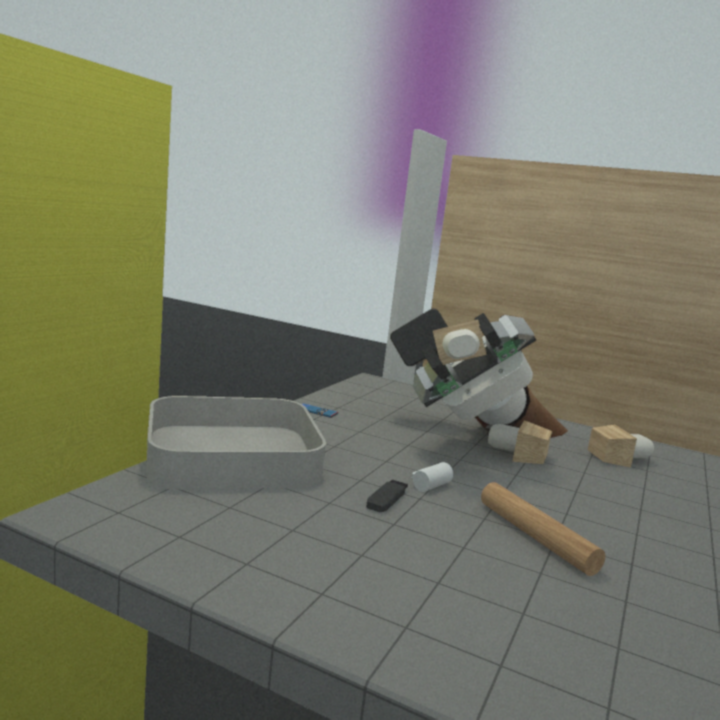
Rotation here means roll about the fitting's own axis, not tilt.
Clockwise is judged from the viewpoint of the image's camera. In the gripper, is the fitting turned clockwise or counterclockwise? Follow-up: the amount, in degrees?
Clockwise, 19°
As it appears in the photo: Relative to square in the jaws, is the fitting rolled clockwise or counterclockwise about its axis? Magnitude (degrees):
Clockwise, 19°
